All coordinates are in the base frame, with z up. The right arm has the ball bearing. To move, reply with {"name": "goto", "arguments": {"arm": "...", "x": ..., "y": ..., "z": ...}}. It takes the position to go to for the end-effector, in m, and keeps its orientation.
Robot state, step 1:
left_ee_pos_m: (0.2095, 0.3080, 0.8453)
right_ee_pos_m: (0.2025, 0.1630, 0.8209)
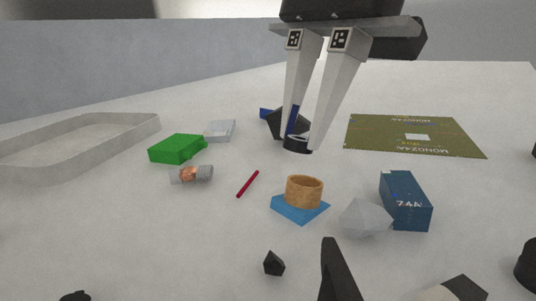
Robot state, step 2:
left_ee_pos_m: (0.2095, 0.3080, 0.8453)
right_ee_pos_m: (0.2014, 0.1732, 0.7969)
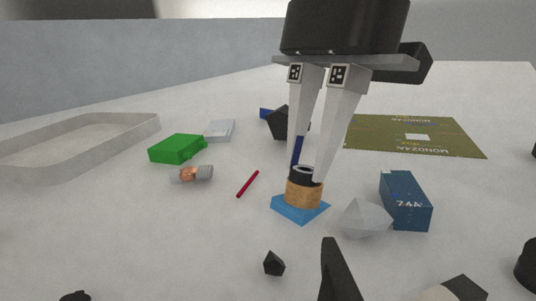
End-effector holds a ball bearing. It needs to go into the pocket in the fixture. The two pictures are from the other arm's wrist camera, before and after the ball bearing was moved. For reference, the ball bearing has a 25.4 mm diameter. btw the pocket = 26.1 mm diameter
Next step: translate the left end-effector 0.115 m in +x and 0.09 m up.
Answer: {"name": "goto", "arguments": {"arm": "left", "x": 0.3245, "y": 0.3080, "z": 0.9353}}
